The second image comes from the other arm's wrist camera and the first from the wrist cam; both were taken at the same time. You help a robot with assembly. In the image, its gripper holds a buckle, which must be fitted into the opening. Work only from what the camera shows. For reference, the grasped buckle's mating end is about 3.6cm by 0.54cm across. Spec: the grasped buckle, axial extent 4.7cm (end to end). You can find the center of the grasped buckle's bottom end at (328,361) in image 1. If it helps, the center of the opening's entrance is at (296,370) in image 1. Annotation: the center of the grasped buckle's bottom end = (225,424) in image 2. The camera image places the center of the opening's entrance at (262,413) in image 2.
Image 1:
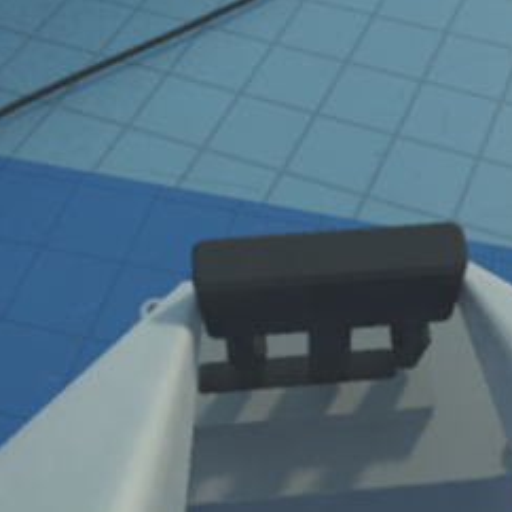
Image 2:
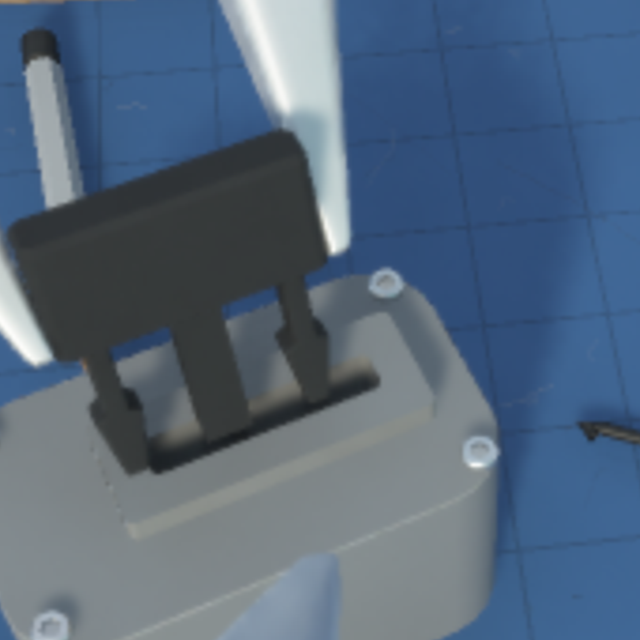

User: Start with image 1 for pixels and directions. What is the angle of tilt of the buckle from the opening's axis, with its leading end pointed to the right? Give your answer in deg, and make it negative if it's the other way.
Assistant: -0.5
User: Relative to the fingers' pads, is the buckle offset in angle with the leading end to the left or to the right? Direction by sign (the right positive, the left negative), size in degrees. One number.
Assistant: 0.0
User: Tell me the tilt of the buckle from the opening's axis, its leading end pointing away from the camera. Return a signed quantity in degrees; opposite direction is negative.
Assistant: 12.0
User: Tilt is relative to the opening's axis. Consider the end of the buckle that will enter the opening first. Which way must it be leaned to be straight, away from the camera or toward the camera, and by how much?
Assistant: Toward the camera, 12.0°
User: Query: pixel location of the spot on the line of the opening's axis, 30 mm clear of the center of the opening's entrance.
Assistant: (289,275)
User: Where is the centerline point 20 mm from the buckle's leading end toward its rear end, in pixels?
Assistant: (328,321)
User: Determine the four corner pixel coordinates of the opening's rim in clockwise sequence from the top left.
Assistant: (196,363), (393,347), (398,378), (196,395)
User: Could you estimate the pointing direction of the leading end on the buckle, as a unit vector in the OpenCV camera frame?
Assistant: [-0.01, 0.51, 0.86]
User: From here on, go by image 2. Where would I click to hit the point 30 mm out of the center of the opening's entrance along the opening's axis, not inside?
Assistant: (241,299)
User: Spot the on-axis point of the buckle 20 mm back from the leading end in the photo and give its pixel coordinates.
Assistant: (198,330)
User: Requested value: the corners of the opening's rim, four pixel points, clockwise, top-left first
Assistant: (138,442), (366,352), (383,385), (153,477)
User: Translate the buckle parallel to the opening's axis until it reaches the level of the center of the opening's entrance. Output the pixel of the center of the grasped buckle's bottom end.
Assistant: (226,430)
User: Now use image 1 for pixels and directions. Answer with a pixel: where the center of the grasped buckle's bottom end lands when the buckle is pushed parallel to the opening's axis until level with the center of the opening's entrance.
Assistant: (328,366)
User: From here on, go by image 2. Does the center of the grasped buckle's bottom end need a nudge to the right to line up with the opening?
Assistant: yes
